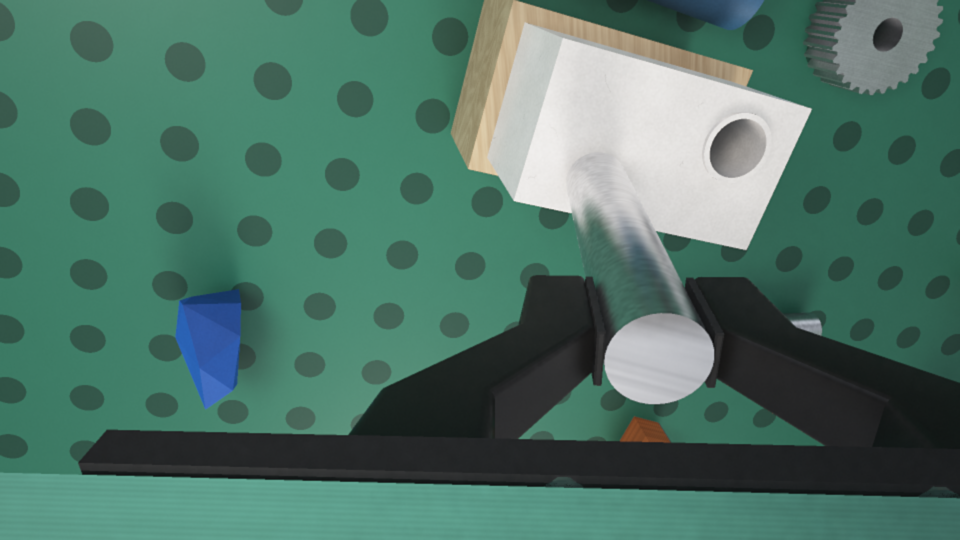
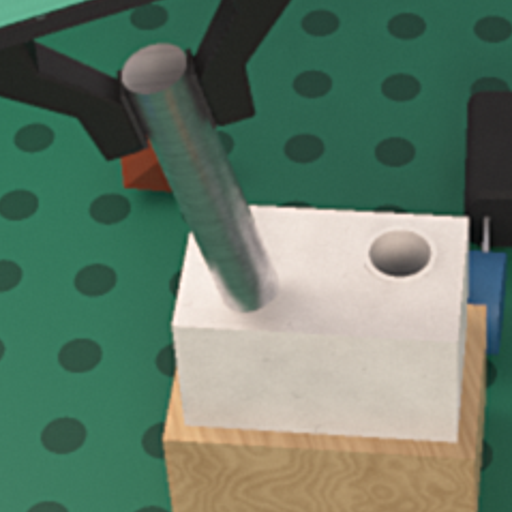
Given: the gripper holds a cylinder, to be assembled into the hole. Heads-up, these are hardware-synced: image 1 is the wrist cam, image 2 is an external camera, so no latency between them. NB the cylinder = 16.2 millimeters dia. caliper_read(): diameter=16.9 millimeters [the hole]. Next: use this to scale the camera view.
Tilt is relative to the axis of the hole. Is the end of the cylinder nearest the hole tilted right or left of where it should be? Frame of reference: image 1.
right
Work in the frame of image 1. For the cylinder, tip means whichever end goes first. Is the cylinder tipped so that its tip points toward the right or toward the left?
Its tip points toward the right.
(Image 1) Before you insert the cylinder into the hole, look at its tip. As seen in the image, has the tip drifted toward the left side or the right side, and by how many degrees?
The right side, 12 degrees
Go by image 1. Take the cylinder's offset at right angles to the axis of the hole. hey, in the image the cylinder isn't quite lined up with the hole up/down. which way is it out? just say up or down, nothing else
down
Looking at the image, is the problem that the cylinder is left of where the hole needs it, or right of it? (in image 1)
It's left of it.
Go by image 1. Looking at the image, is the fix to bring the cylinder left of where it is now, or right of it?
The fix is to bring it right.
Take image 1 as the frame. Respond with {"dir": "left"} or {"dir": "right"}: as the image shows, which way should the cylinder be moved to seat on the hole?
{"dir": "right"}
